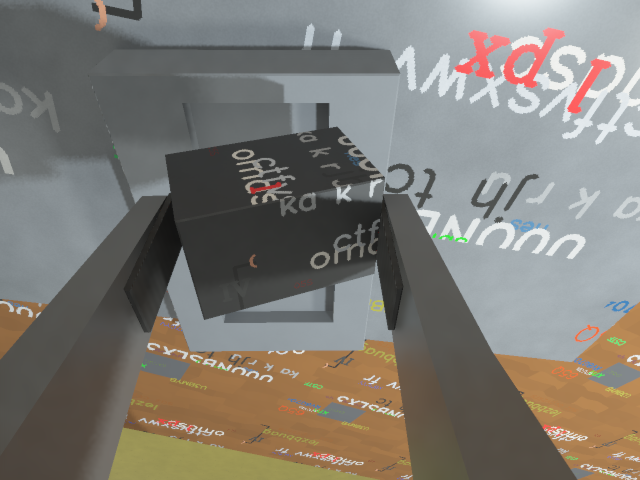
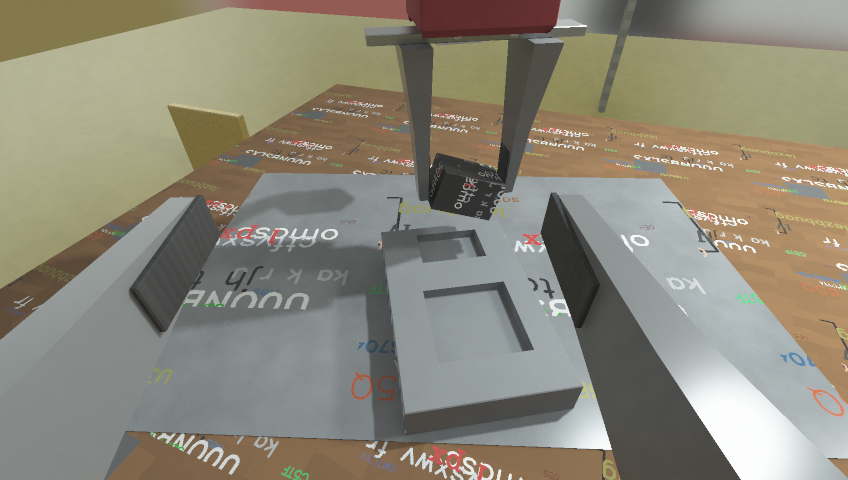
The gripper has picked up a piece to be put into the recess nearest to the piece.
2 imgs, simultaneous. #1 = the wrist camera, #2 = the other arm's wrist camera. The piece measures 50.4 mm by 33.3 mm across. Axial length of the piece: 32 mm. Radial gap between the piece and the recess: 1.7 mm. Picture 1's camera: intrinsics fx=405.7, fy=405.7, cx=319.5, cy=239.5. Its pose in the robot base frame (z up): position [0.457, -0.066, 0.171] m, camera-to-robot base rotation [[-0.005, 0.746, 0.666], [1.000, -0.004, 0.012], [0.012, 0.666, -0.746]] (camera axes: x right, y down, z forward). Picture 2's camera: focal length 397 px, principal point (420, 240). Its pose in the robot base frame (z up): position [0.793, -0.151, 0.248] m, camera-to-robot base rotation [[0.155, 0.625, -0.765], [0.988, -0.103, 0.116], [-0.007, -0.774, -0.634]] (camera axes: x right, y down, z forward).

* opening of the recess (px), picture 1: (260, 147)
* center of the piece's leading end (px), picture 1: (261, 188)
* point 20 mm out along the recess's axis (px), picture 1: (255, 175)
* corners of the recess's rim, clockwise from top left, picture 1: (182, 103), (329, 103), (327, 186), (201, 186)
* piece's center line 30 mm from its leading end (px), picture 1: (288, 246)
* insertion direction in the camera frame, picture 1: [-0.01, -0.67, 0.75]
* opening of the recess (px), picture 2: (450, 245)
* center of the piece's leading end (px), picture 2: (455, 203)
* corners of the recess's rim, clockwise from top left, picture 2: (416, 235), (474, 229), (486, 255), (422, 262)
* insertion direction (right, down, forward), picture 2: [0.01, 0.77, 0.63]
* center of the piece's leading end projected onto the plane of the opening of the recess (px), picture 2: (453, 239)
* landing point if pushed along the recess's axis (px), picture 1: (270, 131)
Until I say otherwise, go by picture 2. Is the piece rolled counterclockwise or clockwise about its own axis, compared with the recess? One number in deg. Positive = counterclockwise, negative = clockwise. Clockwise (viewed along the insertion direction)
0
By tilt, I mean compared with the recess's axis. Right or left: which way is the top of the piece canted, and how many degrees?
Right, 18 degrees
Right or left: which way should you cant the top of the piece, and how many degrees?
Left, 18 degrees
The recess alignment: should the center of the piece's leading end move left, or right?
left
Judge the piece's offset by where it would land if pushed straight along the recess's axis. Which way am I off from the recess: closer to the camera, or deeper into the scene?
Deeper into the scene.
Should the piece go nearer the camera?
Yes
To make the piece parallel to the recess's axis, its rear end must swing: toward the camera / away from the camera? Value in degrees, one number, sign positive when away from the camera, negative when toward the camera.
-7
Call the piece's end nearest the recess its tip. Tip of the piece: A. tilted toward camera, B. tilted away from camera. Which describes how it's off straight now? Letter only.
A
